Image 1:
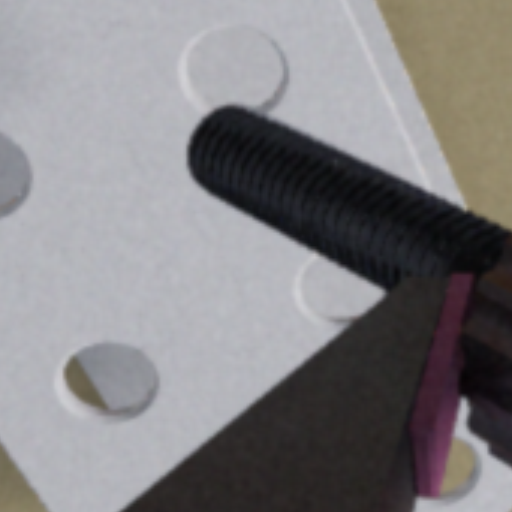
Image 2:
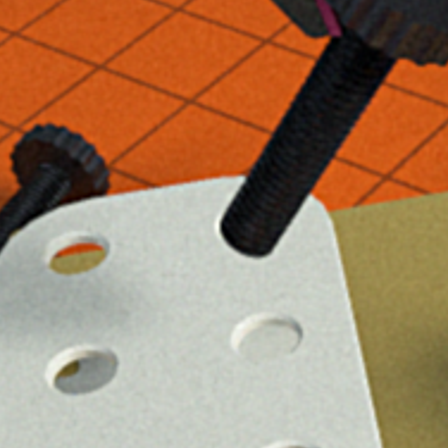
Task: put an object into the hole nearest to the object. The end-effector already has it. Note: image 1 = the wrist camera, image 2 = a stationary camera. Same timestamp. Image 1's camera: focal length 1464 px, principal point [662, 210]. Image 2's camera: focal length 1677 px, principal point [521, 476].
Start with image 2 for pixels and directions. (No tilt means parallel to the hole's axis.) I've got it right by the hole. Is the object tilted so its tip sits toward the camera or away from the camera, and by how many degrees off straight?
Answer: Tip away from the camera, 11.9°
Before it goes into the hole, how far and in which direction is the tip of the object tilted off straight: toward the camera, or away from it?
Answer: 11.9° away from the camera
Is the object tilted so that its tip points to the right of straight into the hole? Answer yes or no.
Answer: no
